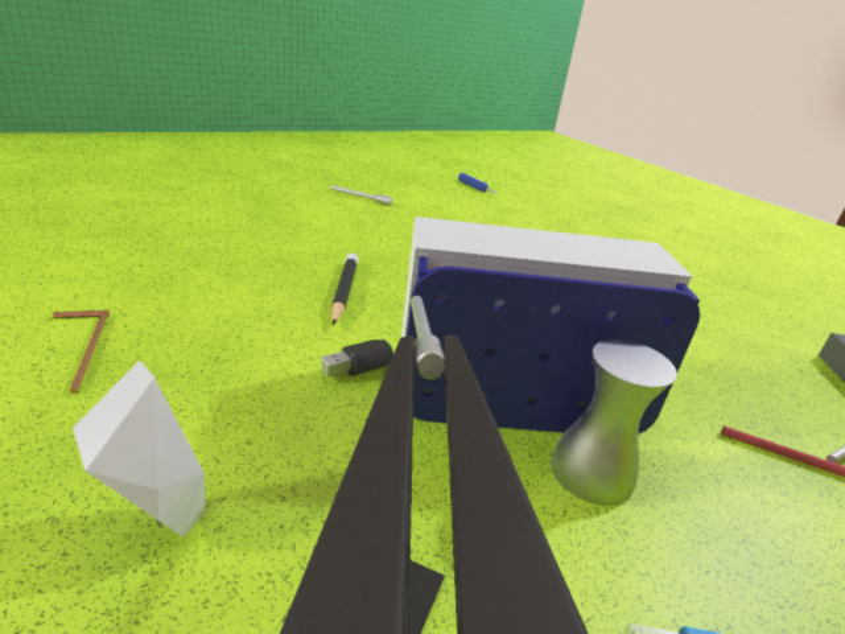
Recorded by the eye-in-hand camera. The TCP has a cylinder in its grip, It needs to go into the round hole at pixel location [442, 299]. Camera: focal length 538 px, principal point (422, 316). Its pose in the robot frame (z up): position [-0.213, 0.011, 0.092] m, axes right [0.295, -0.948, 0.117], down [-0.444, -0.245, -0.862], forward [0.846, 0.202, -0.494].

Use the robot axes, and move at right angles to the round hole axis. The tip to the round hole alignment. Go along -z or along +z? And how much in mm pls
2.0 mm -z
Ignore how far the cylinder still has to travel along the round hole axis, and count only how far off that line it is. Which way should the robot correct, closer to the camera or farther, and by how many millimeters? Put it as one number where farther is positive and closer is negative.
+3.7 mm
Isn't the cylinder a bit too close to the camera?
Yes
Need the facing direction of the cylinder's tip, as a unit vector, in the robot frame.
[0.92, 0.34, -0.21]
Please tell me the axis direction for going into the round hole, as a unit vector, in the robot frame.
[0.95, 0.31, 0.00]
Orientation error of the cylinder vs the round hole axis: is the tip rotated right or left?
left
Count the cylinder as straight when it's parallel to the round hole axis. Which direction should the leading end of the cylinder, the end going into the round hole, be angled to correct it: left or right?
right
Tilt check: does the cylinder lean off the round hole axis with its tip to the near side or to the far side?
far side
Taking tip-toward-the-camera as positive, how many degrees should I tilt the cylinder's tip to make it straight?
12 degrees
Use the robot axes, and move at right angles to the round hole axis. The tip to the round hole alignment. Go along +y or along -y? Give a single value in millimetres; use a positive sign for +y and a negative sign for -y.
-9.6
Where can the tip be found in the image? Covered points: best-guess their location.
(416, 301)
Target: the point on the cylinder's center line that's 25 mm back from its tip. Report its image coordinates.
(421, 322)
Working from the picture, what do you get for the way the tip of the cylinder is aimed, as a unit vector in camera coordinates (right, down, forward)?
[-0.08, -0.31, 0.95]
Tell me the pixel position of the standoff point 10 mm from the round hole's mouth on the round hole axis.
(443, 311)
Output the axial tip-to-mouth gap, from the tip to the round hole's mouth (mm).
7.5
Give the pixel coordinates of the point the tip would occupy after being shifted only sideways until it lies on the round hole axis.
(442, 308)
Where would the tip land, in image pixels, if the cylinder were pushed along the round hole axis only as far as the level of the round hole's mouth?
(416, 291)
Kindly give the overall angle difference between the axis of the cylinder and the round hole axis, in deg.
12
